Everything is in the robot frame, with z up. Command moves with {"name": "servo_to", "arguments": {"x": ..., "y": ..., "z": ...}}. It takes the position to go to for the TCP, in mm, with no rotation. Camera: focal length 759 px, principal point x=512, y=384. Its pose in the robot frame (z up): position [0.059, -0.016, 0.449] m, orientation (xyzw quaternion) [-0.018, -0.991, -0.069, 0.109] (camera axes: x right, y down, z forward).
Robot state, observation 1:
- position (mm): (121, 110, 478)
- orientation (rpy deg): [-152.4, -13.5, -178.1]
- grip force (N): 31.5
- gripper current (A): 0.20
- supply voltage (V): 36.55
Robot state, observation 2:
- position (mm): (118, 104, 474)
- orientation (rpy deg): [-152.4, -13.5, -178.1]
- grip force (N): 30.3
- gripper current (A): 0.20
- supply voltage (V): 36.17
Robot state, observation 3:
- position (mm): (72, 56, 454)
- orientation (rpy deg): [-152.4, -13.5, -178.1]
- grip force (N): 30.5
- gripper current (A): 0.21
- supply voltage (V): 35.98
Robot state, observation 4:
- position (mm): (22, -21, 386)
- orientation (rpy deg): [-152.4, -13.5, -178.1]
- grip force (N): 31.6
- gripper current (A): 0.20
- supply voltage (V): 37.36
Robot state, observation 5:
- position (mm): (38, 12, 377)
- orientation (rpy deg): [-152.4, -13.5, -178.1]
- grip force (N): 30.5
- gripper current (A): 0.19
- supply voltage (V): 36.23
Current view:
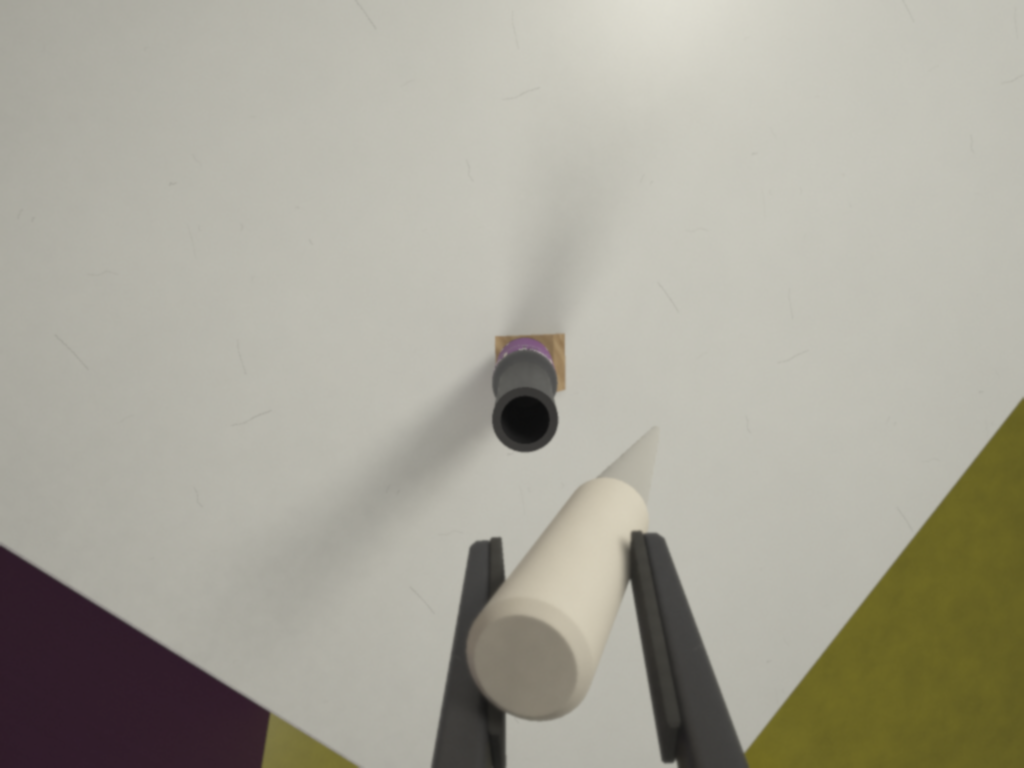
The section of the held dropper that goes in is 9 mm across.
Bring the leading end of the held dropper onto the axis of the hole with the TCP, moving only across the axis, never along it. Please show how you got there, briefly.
Now at (38, 12, 377)
Move by (24, 5, -6)
x: 38 + 24 = 62
y: 12 + 5 = 17
z: 377 - 6 = 371
=> {"name": "servo_to", "arguments": {"x": 62, "y": 17, "z": 371}}
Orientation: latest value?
[-152.4, -13.5, -178.1]
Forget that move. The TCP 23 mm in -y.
{"name": "servo_to", "arguments": {"x": 38, "y": -11, "z": 377}}
